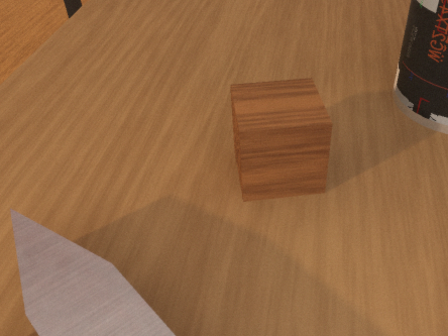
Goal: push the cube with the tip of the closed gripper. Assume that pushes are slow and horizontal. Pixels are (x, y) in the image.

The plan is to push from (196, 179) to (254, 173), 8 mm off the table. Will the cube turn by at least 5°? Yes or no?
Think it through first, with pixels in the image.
In the image, it goes mostly right.
The center of mass is at (278, 139). Projected to the push's height, it's at (277, 158).
The push's line passes below the center of mass.
Pushing right, below the center of mass, turns it counterclockwise.
Answer: Yes
